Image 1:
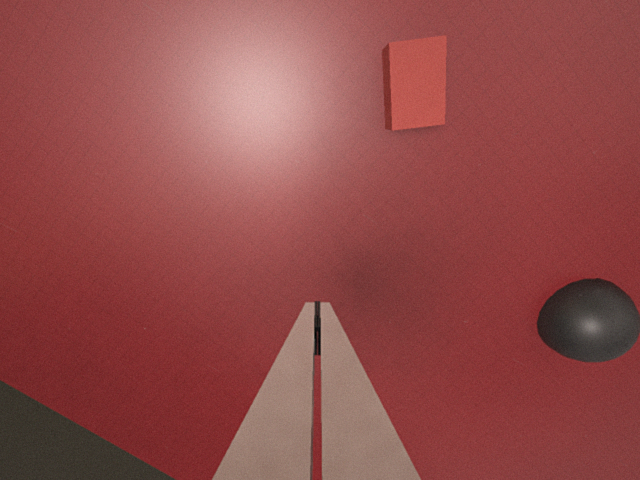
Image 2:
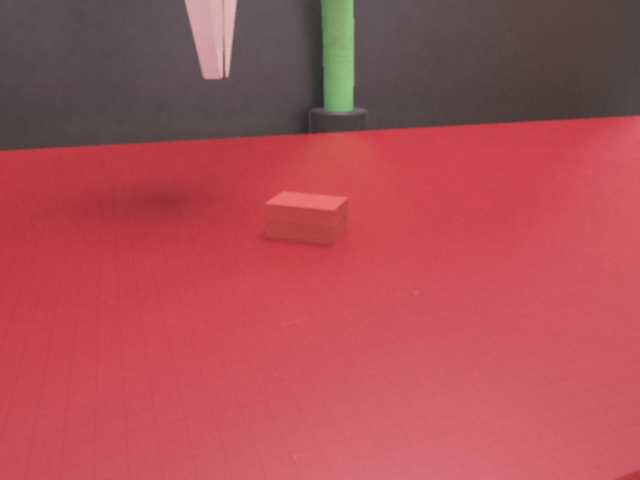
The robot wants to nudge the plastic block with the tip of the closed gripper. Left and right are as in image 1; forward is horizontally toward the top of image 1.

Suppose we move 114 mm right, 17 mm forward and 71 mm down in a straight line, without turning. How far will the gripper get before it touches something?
All the way
